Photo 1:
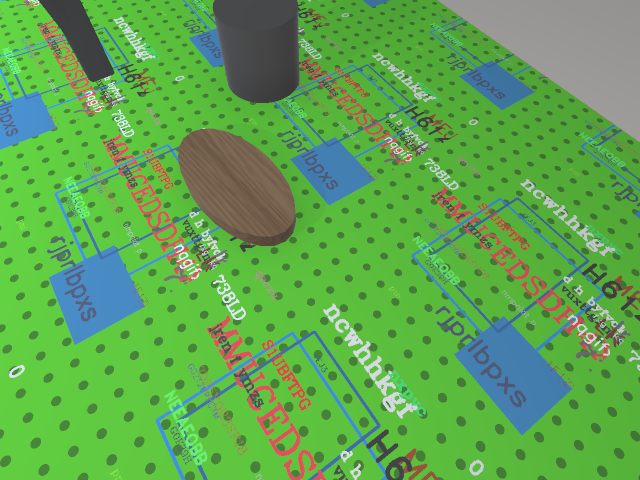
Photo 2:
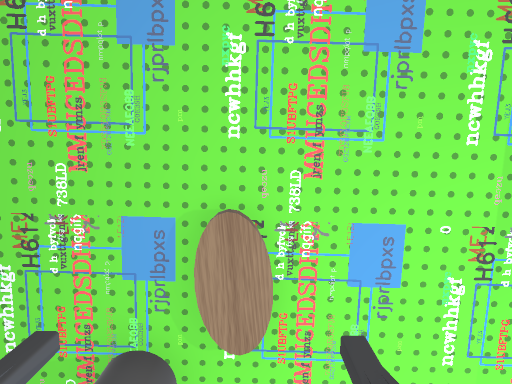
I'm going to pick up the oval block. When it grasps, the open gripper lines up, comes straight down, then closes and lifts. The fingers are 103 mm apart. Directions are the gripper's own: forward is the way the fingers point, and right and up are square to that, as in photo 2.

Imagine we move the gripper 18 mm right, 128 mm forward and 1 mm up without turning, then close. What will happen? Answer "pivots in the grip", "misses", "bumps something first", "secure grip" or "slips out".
misses

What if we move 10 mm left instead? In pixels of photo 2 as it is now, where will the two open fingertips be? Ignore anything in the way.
(32, 340) and (312, 344)

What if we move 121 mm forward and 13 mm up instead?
(158, 228) and (298, 230)
